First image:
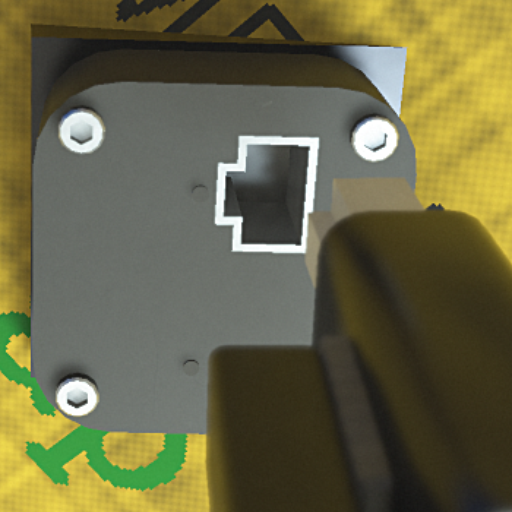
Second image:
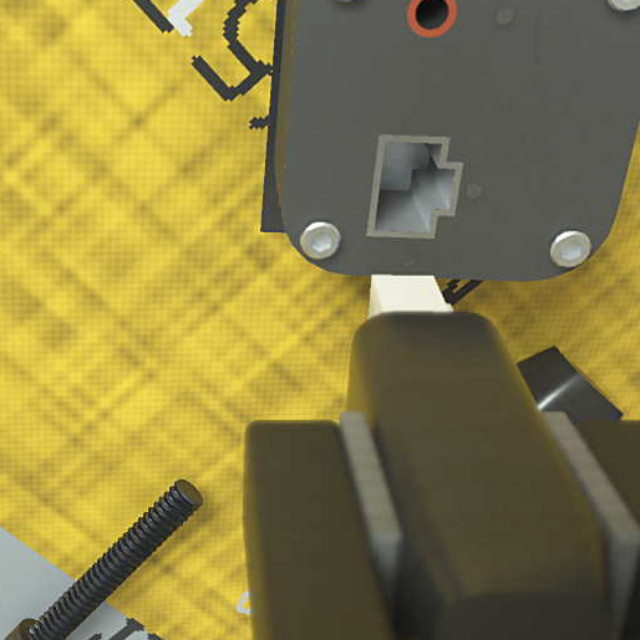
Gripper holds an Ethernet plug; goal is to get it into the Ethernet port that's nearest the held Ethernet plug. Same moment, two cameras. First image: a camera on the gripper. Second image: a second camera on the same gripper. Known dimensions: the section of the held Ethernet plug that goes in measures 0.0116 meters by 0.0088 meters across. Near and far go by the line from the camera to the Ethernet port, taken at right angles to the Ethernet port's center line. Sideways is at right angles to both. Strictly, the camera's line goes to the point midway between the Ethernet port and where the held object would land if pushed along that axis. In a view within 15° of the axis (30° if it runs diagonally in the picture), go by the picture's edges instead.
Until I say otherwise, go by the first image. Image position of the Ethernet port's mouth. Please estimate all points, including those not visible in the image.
[274, 195]

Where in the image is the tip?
[363, 234]

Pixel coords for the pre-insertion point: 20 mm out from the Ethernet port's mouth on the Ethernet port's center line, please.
[297, 260]

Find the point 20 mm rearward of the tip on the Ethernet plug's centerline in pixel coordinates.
[411, 333]

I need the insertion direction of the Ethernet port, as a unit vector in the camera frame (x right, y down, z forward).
[-0.01, -0.37, 0.93]

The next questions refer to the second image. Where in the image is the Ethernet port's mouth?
[407, 187]

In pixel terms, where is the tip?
[397, 323]

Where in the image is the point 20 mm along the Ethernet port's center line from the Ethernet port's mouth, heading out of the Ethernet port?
[436, 251]

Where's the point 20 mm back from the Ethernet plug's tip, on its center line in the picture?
[428, 415]

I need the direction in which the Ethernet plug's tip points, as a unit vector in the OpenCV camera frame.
[0.03, -0.45, 0.89]

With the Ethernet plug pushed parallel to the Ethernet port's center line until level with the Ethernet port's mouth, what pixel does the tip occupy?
[364, 226]

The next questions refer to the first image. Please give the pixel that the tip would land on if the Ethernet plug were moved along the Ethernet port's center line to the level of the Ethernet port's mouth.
[320, 149]

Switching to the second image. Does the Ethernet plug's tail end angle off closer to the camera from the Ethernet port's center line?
yes

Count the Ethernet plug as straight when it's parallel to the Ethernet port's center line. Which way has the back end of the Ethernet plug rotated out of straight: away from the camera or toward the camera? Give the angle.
Toward the camera, 2°

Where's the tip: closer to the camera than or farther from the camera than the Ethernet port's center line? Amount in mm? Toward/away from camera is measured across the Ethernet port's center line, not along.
2.8 mm farther

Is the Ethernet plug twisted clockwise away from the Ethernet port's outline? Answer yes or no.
No

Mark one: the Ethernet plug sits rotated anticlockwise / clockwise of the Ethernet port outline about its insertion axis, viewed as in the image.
anticlockwise

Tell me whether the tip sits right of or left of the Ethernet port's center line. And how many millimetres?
6.8 mm left

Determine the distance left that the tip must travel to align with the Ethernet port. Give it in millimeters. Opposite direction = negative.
-6.8

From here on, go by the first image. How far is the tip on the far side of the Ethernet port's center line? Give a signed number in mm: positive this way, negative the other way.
-2.9
